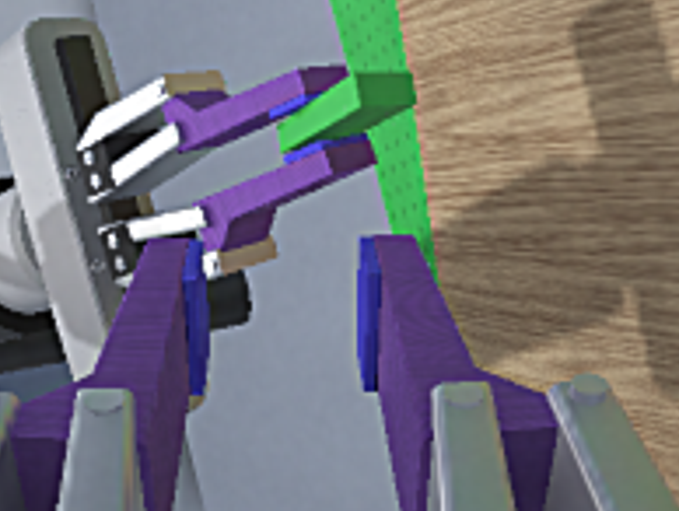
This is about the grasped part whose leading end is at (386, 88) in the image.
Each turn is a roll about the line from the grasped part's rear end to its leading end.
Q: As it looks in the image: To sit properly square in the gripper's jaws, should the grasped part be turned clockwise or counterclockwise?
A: Counterclockwise
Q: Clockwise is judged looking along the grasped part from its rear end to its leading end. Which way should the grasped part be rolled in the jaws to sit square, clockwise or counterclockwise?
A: Clockwise
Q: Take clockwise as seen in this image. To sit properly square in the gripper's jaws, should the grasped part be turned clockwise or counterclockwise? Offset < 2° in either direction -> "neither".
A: Counterclockwise
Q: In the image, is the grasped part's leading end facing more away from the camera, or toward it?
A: Toward
